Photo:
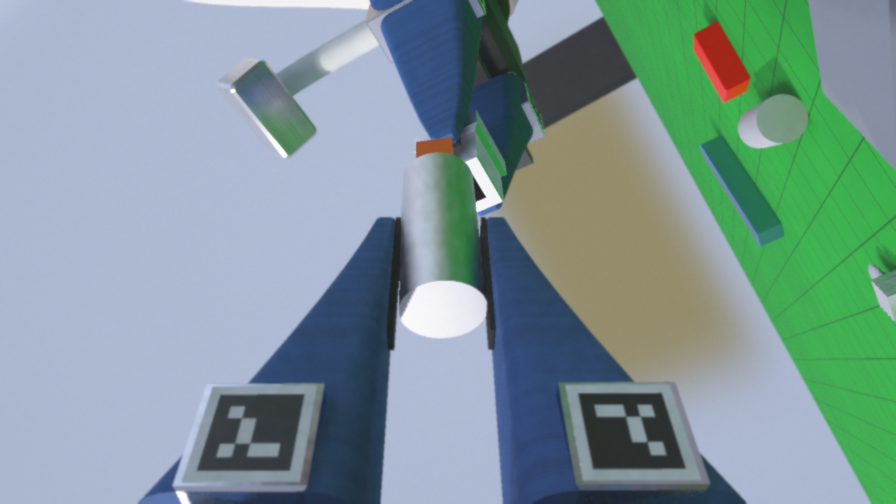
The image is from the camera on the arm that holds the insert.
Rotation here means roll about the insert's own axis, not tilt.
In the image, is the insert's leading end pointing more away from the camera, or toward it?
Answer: Away
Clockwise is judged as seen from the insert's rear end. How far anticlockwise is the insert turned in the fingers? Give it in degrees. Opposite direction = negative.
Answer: 8
